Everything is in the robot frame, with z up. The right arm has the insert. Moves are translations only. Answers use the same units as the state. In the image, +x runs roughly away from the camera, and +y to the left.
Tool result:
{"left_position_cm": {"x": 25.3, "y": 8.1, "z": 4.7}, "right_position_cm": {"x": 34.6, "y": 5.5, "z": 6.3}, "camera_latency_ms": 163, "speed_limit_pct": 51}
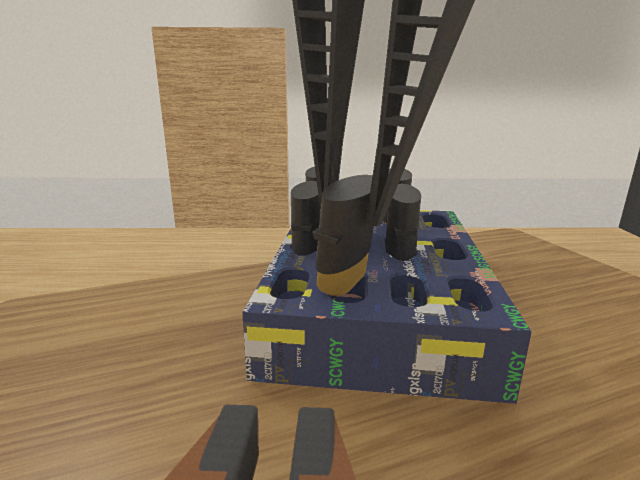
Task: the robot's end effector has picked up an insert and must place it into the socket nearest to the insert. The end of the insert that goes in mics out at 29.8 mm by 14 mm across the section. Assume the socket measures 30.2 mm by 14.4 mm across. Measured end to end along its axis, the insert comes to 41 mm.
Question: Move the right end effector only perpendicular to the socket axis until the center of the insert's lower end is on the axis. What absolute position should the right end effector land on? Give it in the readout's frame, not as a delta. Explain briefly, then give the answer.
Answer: Now at {"x": 34.6, "y": 5.5, "z": 6.3}
Move by {"x": 0.0, "y": -0.3, "z": 0.0}
x: 34.6 + 0.0 = 34.6
y: 5.5 - 0.3 = 5.2
z: 6.3 + 0.0 = 6.3
=> {"x": 34.6, "y": 5.2, "z": 6.3}
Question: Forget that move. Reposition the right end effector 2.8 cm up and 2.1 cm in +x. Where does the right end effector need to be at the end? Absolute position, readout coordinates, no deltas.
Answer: {"x": 36.7, "y": 5.5, "z": 9.1}
